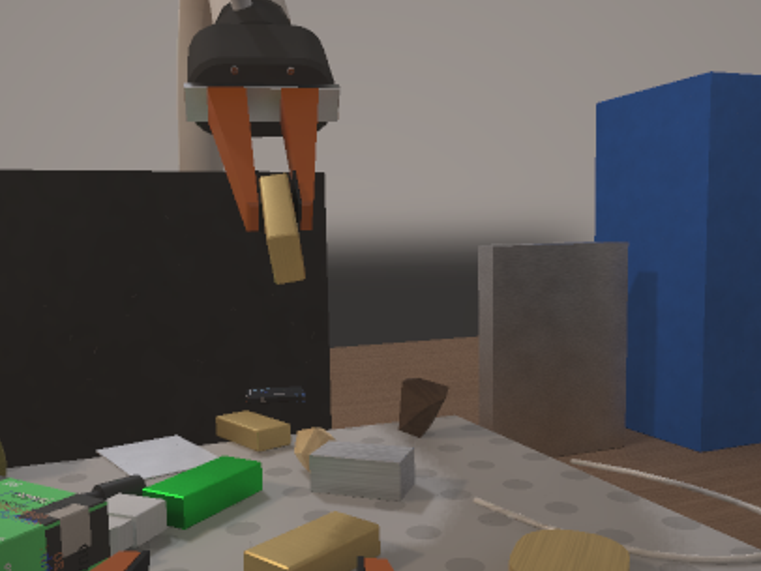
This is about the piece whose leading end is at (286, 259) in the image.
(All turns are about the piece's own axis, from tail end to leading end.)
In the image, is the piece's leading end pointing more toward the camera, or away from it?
Toward
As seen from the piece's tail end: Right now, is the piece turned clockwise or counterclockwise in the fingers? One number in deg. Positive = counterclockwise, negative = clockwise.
-10
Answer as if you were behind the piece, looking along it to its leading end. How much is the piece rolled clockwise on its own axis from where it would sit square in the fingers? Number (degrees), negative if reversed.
+10
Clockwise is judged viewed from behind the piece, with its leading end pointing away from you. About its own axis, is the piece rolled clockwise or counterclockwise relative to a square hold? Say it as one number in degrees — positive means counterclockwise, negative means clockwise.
-10
